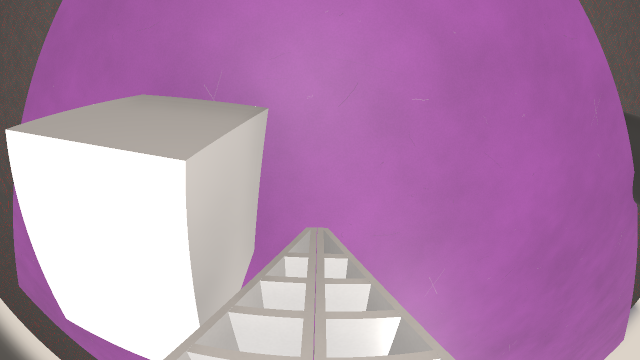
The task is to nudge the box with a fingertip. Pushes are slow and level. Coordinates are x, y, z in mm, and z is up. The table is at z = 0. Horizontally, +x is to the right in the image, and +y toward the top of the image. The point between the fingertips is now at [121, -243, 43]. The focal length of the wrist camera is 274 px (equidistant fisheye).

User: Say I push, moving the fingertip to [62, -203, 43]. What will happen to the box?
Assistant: It slides, and turns counterclockwise by about 35° (seen from above).

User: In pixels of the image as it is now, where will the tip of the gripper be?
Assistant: [153, 140]

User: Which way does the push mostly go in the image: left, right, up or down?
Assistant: left

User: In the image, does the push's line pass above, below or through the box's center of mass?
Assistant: Above it

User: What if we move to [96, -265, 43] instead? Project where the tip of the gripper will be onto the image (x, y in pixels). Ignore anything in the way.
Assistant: [256, 281]

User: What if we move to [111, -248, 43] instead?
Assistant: [290, 252]

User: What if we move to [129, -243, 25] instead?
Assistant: [335, 217]

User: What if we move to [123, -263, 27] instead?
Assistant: [321, 258]

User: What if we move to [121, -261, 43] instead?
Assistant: [317, 277]

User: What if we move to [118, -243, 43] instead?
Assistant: [308, 241]

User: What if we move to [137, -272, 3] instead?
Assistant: [347, 243]

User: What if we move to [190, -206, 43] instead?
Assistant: [499, 150]
